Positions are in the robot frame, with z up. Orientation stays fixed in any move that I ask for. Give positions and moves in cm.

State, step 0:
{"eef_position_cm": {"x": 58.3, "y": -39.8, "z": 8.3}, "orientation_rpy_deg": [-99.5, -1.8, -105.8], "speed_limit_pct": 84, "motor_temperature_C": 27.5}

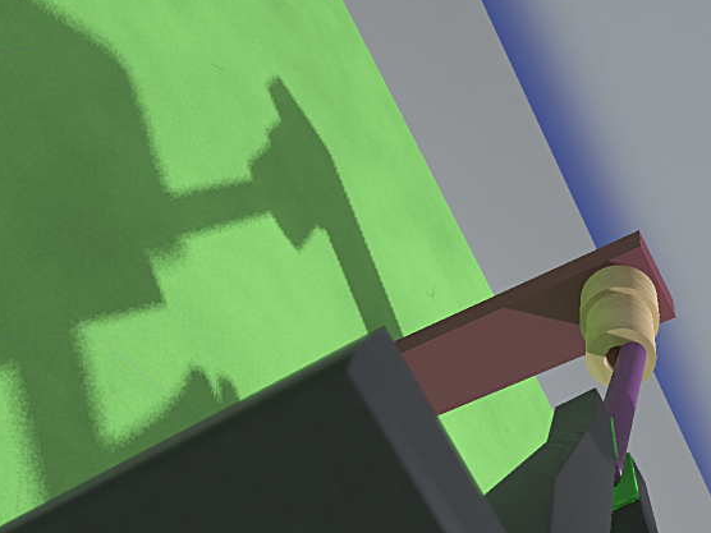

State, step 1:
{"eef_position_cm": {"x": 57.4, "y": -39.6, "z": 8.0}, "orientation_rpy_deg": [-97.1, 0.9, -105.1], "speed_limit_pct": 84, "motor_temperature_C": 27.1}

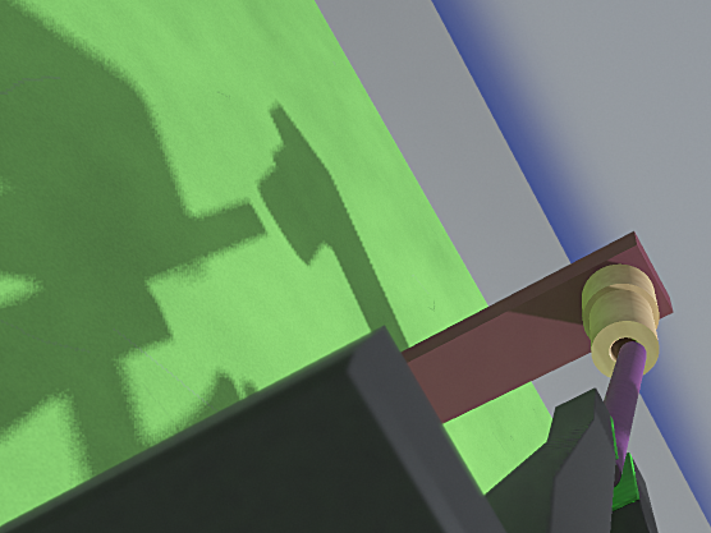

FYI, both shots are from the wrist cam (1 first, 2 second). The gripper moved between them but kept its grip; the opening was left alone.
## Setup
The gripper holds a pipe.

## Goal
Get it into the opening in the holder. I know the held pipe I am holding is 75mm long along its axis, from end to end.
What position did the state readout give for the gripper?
{"x": 57.4, "y": -39.6, "z": 8.0}
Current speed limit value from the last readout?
84%
